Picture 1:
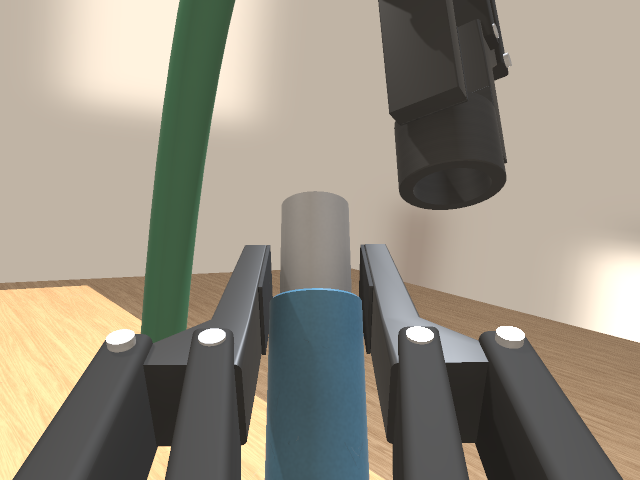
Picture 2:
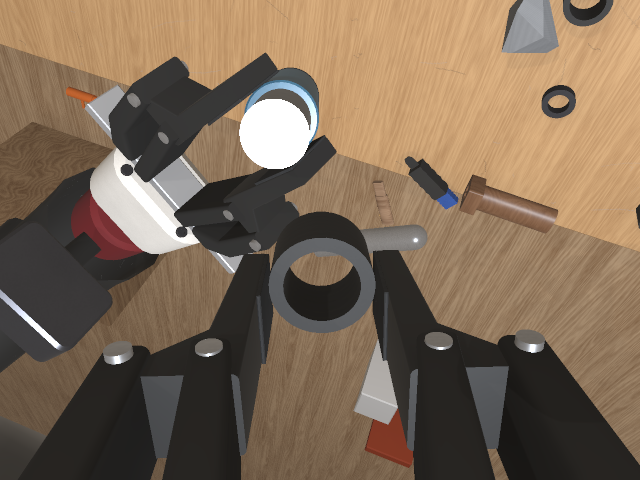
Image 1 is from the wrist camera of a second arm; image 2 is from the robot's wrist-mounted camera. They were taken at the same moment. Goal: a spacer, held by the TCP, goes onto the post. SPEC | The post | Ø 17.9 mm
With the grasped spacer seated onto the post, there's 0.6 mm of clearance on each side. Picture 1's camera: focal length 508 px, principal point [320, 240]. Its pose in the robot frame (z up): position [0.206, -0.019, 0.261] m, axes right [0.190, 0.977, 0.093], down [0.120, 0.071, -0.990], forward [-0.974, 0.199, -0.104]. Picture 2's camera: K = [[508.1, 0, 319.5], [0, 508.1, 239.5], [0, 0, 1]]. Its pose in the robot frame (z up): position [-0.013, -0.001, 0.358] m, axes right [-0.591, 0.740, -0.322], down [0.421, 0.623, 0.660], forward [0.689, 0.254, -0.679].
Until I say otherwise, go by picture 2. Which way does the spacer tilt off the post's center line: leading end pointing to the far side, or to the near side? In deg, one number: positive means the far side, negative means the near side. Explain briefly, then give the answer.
Leading end at [321, 255]
10 mm back along its center line: [321, 270]
If it were straight, that would be at [321, 270]
The difference has a component of 0.0 px to the near side
At about 3.47 px/mm, that's 0.0 / 3.47 = 0.0 mm
Its back end leans asin(0.0 / 10) = 0° that way
=> 0

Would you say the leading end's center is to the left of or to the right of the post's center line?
right

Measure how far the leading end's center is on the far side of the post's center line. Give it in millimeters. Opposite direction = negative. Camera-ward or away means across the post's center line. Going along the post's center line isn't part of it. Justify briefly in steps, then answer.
Picture 2: leading end at [321, 255], post at [274, 134]
Picture 1: leading end at [451, 187], post at [315, 206]
Let g be the gap along the axis, d the offset away from picture 2's camera, and s the offset to the right in picture 2
s ≈ 16.1 mm
In picture 2 it looks 24.8 mm out along the axis: 0.2 g + 0.93 d - 0.3 s = 24.8
In picture 1 it looks 4.6 mm out along the axis: 0.9 g + 0.3 d - 0.32 s = 4.6
Solving: g = 0.2 mm, d = 31.8 mm
=> 31.8
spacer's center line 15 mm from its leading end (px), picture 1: [445, 136]
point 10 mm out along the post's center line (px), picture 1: [314, 174]
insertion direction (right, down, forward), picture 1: [0.01, 0.92, -0.38]
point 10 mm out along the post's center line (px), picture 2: [271, 142]
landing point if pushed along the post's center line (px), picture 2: [321, 255]
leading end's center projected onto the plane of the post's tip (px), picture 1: [451, 188]
